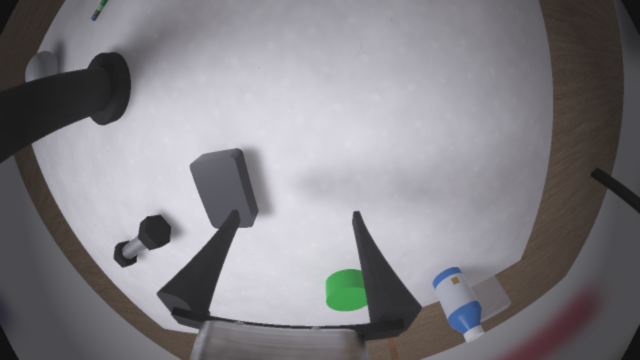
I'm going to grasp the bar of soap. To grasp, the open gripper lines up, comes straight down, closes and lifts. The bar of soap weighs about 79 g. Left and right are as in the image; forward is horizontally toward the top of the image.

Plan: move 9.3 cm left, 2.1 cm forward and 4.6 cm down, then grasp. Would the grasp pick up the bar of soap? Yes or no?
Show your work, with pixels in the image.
Open fingertips: (172, 171) and (249, 171)
Their height above the table: 1.3 cm
Way in: clear.
The fingers overlap it by 1.1 cm from their tips.
Width at the pads: 5.5 cm
Once gripped, the pads press on it about 5° from head-on.
Weight: about 79 g
Center of mass: (225, 190), 2.3 cm horizontally from the middle of where it's gripped
The pads can hold that.
Answer: Yes

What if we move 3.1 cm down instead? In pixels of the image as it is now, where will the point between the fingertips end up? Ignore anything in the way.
(297, 197)

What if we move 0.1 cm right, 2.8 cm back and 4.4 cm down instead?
(300, 214)

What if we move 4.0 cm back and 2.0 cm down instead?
(298, 237)

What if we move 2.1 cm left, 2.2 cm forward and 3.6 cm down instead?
(274, 173)

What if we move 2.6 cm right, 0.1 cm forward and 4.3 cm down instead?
(325, 189)

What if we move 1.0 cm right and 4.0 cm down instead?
(308, 192)

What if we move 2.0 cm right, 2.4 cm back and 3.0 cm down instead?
(318, 219)

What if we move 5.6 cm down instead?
(299, 184)
